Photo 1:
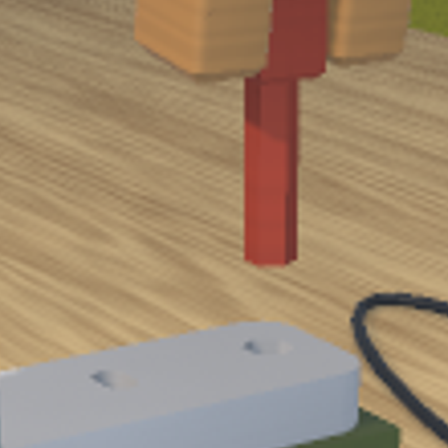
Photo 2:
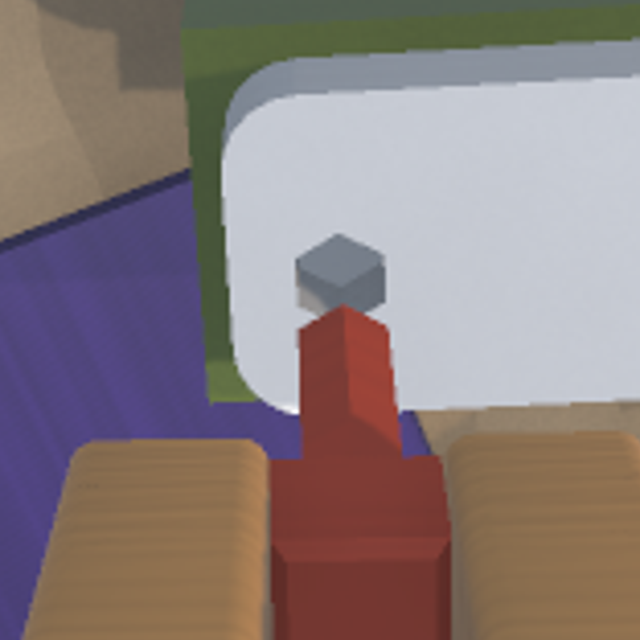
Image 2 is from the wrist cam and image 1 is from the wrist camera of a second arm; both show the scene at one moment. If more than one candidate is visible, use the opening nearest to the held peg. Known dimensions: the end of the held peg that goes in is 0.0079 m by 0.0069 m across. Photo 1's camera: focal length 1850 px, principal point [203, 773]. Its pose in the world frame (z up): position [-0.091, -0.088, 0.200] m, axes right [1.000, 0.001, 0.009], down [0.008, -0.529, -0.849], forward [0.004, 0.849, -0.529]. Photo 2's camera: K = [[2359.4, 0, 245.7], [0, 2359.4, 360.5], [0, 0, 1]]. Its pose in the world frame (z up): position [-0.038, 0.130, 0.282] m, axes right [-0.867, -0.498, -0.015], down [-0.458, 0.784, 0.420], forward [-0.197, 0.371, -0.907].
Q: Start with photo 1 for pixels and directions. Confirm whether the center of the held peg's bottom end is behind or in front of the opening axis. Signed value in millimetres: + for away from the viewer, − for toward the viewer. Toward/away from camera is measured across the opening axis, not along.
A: +0.2
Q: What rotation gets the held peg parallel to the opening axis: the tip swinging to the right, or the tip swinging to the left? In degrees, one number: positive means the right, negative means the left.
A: -1
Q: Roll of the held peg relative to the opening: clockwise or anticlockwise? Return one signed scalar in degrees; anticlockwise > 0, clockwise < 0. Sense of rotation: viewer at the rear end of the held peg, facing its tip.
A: -2
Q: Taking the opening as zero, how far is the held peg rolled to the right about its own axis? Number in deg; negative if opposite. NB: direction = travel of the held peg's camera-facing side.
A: -2
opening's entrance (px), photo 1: [268, 346]
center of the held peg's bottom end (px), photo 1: [270, 260]
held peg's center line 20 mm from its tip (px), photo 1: [272, 123]
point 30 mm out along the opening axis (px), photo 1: [273, 149]
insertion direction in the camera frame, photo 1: [-0.01, 0.85, 0.53]
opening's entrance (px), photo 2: [340, 280]
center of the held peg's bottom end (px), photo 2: [343, 351]
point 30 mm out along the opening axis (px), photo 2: [349, 447]
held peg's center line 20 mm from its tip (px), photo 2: [352, 476]
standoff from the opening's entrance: 13.5 mm
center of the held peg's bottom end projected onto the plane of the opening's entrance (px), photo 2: [339, 282]
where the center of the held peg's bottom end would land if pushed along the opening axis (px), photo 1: [267, 346]
